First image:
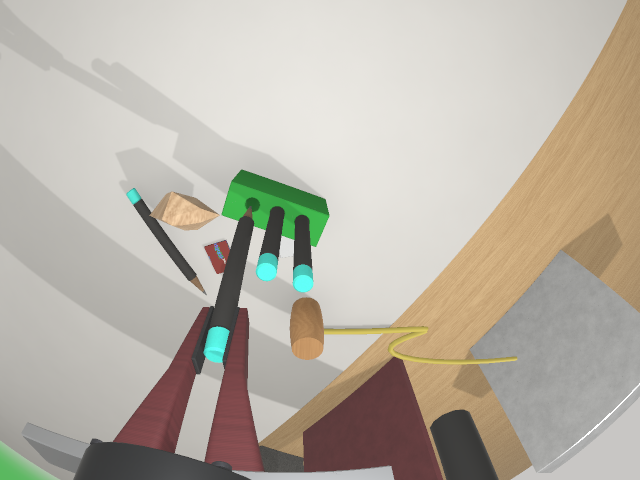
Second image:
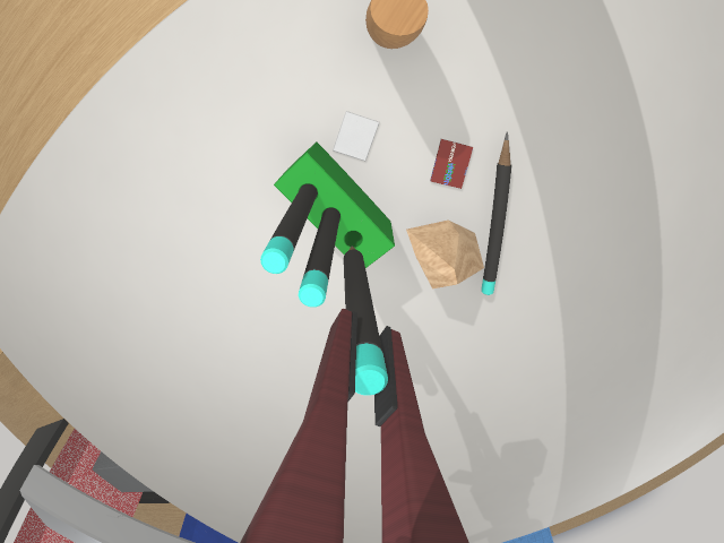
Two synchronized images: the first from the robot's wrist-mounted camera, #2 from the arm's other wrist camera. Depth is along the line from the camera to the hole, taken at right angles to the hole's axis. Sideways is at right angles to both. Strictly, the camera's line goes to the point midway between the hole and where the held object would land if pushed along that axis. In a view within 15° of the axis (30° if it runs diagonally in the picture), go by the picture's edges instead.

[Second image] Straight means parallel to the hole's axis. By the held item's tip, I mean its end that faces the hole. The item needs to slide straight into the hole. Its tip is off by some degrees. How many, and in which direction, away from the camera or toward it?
8.8 degrees, away from the camera.
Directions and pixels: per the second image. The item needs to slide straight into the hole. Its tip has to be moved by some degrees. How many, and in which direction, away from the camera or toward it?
8.8 degrees, toward the camera.
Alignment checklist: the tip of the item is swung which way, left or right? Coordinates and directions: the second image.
left
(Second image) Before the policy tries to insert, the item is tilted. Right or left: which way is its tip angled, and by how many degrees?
Left, 3.3 degrees
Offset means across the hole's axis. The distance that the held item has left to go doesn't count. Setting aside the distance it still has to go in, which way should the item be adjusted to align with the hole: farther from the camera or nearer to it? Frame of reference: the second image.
Nearer
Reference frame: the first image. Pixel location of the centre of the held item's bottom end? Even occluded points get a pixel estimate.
x=250, y=206
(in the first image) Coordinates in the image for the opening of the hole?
x=252, y=205
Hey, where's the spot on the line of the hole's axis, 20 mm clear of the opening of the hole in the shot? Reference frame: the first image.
x=248, y=213
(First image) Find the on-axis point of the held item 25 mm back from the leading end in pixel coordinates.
x=246, y=223
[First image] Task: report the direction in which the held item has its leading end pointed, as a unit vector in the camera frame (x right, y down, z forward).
[-0.06, -0.56, 0.83]
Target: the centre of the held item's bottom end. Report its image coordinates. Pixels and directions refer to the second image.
x=351, y=246
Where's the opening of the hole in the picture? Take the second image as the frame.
x=353, y=239
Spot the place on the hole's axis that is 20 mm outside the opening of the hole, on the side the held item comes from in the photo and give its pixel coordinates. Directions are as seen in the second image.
x=352, y=253
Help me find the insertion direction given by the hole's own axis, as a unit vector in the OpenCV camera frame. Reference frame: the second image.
[0.01, -0.48, 0.88]
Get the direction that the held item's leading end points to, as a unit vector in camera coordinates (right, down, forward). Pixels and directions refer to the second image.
[-0.06, -0.35, 0.94]
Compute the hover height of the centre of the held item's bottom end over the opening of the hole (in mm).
8.1
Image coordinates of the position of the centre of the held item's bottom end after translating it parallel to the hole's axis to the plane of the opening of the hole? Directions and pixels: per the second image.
x=352, y=241
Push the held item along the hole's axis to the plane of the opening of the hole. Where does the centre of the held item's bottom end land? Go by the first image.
x=252, y=203
